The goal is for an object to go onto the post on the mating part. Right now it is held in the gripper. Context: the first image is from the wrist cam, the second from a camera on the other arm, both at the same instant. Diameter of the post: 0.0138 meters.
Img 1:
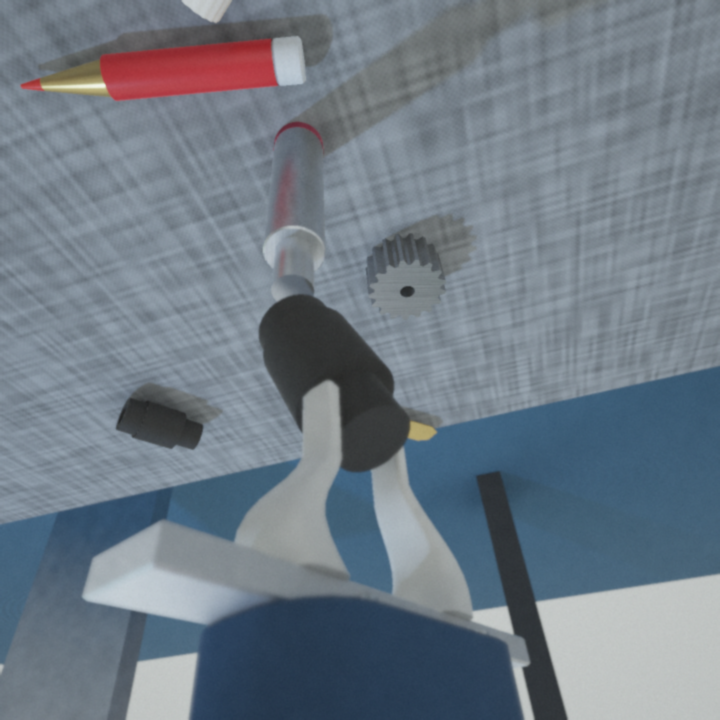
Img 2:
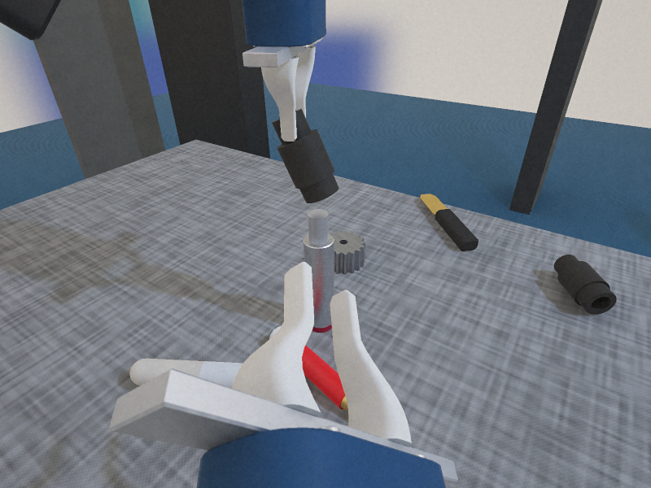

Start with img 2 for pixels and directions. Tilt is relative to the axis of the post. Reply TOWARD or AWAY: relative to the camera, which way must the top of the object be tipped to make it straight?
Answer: TOWARD

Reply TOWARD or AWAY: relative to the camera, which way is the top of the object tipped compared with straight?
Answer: AWAY

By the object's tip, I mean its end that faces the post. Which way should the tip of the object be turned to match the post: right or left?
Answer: Left

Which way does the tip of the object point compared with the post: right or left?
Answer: Right

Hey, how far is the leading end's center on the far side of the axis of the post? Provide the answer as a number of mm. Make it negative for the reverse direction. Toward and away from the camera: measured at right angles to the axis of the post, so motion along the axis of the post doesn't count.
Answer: +3.2

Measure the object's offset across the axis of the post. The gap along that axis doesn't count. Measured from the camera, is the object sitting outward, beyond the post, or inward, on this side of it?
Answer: Outward
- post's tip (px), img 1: [293, 291]
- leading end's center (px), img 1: [295, 328]
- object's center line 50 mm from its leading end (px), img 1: [365, 428]
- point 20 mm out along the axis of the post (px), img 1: [291, 335]
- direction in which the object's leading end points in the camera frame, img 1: [-0.43, -0.53, 0.73]
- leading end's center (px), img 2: [322, 194]
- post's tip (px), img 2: [317, 214]
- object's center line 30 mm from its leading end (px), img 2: [303, 152]
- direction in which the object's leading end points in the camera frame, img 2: [0.40, 0.84, 0.36]
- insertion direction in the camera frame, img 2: [0.01, 0.83, 0.55]
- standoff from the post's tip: 12.5 mm
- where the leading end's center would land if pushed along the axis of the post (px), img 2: [322, 211]
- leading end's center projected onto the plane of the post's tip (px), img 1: [296, 301]
